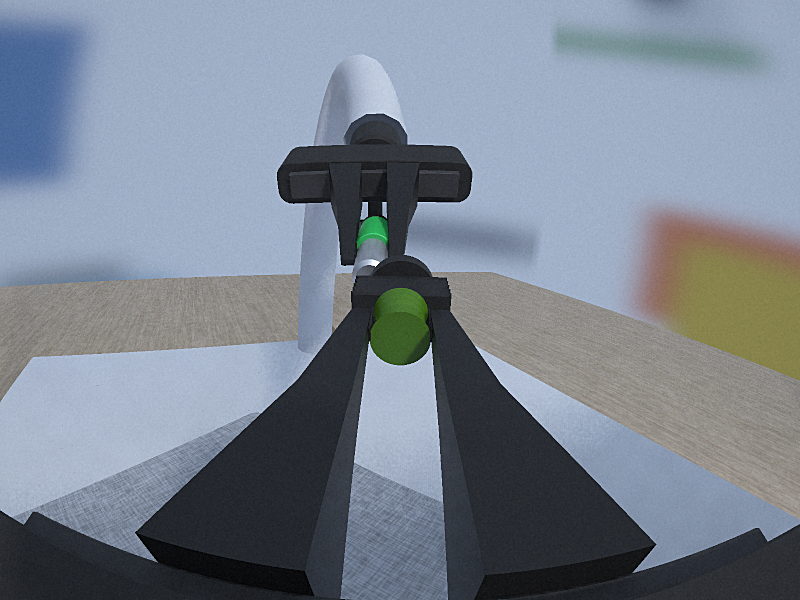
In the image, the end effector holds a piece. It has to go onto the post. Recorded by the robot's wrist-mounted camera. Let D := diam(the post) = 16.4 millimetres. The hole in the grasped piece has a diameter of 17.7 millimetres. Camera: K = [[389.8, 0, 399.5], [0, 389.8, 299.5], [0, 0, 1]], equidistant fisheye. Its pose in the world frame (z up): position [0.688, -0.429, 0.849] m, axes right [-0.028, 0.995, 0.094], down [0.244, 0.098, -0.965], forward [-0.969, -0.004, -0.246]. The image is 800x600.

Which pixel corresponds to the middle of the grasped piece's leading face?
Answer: (401, 285)

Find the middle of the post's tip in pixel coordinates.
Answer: (369, 278)

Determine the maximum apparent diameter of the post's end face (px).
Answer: 28 px

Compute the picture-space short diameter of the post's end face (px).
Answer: 26 px

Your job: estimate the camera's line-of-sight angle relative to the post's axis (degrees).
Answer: 21 degrees

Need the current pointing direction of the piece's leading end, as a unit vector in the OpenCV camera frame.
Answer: [0.01, -0.40, 0.92]

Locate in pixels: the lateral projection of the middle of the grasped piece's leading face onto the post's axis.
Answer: (368, 284)

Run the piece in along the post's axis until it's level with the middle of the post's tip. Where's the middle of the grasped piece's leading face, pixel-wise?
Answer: (400, 279)

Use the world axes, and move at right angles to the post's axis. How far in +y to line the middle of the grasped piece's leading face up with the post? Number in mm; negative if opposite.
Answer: -14

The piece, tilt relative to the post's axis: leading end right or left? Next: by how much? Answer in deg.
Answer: right, 2 degrees

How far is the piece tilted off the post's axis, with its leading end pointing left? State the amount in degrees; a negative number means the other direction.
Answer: -2

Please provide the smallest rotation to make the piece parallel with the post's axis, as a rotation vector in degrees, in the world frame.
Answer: [0, 0, 2]
